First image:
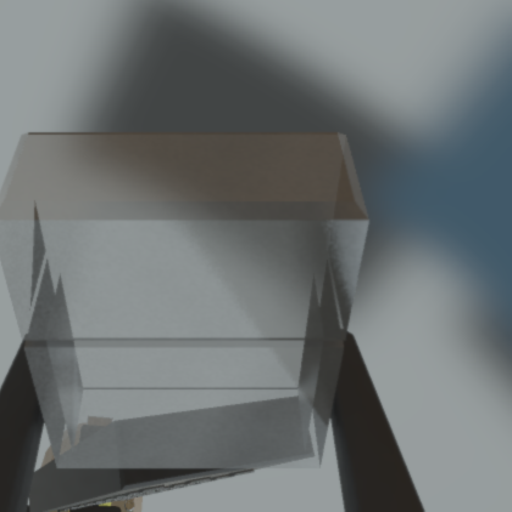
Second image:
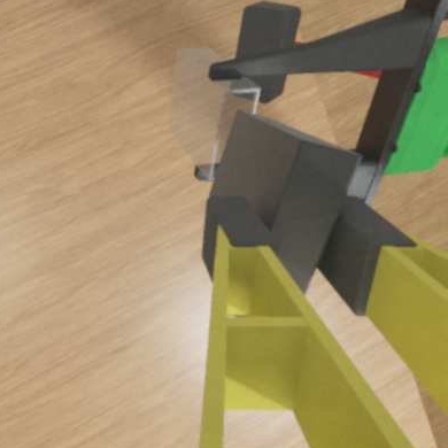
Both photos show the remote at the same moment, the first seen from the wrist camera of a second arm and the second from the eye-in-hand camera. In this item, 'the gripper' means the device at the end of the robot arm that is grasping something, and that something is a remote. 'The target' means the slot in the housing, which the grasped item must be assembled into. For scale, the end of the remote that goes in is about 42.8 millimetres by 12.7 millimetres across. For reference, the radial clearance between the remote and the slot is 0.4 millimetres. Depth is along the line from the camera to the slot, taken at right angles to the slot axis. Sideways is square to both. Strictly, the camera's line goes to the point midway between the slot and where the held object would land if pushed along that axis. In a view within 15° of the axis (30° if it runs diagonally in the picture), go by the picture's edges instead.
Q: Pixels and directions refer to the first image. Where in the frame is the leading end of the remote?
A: [219, 438]
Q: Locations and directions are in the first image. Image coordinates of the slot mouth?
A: [189, 422]
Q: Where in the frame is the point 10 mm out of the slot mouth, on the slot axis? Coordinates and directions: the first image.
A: [190, 449]
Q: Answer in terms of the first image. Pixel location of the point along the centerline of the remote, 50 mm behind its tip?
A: [152, 462]
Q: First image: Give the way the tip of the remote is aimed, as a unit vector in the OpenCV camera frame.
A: [0.35, -0.48, -0.81]
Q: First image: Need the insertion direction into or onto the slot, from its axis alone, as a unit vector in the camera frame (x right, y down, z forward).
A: [0.00, -0.79, -0.61]
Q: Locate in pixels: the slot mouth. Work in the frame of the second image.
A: [233, 136]
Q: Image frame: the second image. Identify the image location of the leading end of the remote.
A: [235, 156]
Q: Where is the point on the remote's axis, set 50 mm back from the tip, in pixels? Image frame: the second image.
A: [248, 174]
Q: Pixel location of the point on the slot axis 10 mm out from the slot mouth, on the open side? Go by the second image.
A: [242, 146]
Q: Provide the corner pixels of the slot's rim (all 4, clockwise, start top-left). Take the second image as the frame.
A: [227, 95], [254, 93], [238, 174], [213, 176]
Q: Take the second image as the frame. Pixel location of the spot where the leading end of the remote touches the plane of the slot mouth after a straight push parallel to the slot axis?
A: [227, 148]
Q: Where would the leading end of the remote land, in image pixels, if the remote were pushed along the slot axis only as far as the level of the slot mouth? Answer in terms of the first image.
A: [220, 415]
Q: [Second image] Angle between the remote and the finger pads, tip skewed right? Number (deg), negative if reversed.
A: 10
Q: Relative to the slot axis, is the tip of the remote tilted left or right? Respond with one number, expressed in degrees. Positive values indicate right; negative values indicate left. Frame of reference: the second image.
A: 1
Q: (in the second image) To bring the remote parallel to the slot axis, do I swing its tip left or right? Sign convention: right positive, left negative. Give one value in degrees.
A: -1
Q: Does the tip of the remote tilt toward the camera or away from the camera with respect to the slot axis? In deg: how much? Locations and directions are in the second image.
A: Away, 30 degrees
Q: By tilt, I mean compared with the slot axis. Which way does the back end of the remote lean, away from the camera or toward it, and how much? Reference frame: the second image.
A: Toward the camera, 30 degrees.
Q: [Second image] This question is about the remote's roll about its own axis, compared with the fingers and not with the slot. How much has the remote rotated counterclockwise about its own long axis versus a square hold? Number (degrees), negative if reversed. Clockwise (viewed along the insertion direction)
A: -15
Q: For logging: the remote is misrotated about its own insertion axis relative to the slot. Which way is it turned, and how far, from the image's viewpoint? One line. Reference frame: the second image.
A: clockwise 14 degrees
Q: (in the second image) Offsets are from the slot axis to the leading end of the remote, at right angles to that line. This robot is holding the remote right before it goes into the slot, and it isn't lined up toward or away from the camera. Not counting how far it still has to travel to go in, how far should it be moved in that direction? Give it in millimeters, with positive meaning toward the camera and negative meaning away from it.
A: +3 mm
